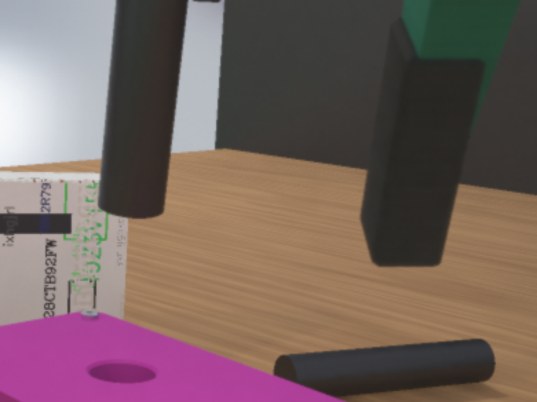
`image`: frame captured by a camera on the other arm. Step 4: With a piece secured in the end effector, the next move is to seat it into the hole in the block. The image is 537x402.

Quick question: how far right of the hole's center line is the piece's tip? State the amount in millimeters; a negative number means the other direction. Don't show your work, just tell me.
0.1

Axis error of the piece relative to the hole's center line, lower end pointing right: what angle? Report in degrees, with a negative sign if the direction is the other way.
-3

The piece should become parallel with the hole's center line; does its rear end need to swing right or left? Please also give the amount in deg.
3° left

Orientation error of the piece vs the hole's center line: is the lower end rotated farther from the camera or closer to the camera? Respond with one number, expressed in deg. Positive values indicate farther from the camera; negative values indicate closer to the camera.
9

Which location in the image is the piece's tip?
(130,207)

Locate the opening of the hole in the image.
(122,370)

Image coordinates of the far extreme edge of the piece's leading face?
(131,196)

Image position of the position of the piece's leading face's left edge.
(97,203)

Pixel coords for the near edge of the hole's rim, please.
(122,382)

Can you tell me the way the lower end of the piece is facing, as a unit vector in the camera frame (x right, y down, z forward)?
[-0.10, 0.93, 0.35]

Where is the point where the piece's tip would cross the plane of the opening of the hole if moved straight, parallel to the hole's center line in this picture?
(122,371)
